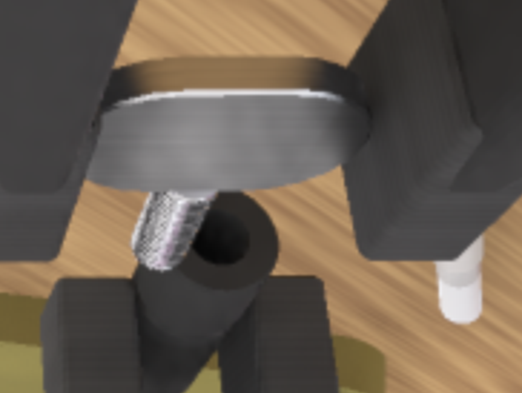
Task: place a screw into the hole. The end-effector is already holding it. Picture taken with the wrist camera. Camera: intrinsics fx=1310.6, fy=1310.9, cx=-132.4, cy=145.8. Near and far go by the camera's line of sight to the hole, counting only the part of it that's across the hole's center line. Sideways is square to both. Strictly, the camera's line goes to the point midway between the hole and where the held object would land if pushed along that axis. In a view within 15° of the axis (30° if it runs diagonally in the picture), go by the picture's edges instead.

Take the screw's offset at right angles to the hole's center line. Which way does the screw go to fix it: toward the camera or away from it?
Away from the camera, 5.9 mm.
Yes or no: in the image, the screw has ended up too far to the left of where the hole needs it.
Yes
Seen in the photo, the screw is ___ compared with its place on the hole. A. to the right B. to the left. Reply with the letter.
B
